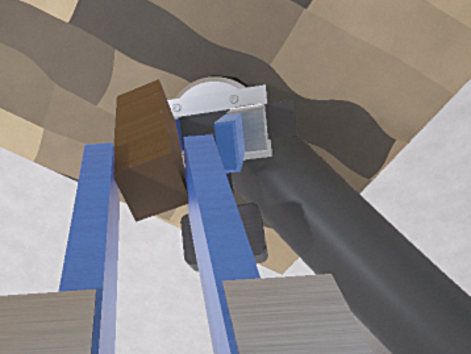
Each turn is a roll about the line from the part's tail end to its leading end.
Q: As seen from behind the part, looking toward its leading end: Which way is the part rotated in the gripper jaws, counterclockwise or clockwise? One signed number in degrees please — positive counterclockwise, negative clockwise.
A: 18
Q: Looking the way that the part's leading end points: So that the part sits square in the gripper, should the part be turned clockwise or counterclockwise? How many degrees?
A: 18 deg clockwise
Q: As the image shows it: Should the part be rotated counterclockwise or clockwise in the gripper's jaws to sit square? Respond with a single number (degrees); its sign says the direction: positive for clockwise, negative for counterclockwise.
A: 18
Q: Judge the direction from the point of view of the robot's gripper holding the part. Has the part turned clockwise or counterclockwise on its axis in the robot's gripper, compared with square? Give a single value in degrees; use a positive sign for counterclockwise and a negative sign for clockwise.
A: 18
